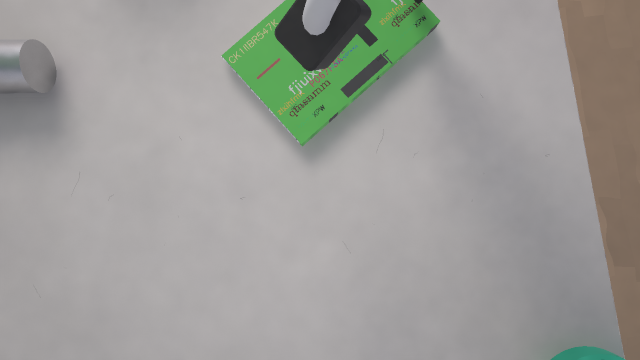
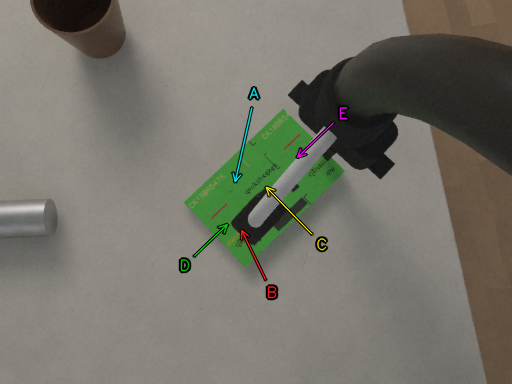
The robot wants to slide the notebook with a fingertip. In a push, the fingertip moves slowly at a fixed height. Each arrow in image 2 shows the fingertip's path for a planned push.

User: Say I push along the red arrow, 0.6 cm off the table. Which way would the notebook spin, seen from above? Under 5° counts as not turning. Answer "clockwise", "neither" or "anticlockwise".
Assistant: clockwise
